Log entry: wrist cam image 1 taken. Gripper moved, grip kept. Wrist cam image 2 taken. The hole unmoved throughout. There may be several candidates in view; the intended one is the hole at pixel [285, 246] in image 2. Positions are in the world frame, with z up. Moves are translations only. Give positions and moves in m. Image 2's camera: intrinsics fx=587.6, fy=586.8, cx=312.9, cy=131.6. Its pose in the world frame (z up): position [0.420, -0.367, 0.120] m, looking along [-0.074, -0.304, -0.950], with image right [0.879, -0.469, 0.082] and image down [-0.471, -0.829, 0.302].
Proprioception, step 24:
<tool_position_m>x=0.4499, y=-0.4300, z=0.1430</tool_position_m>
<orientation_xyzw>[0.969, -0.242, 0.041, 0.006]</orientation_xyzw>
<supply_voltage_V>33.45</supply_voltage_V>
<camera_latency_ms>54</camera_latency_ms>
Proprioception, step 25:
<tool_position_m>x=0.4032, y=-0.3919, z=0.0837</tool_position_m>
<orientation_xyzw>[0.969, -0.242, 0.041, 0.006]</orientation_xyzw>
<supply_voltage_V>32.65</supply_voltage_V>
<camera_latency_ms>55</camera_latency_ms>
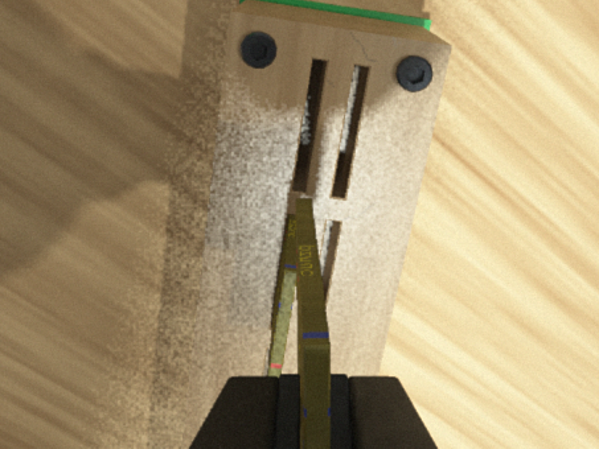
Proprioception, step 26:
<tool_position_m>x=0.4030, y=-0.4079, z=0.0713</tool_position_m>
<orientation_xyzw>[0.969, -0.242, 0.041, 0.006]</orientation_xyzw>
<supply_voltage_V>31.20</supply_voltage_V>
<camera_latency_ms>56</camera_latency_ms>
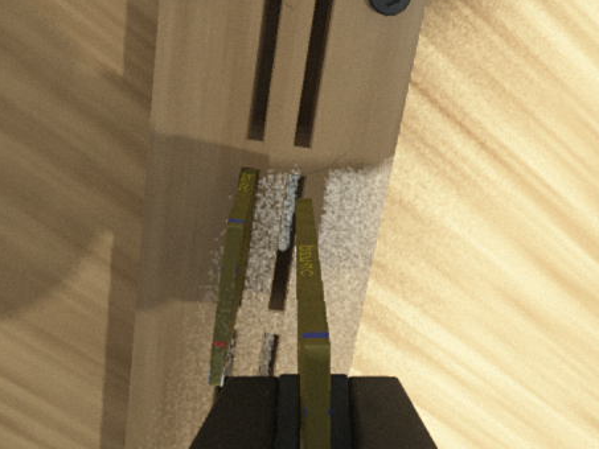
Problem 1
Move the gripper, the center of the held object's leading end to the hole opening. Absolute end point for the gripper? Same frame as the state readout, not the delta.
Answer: x=0.3999, y=-0.4095, z=0.0562
